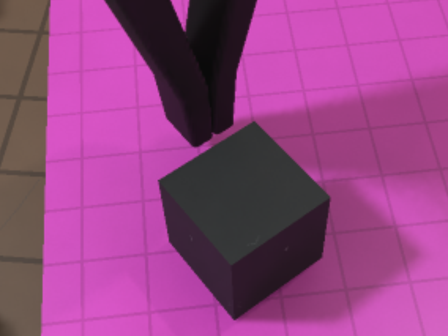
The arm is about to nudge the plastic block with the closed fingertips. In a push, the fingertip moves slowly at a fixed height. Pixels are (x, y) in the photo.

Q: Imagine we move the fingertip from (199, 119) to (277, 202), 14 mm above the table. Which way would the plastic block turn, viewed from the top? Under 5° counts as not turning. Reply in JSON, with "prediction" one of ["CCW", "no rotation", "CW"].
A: {"prediction": "CW"}
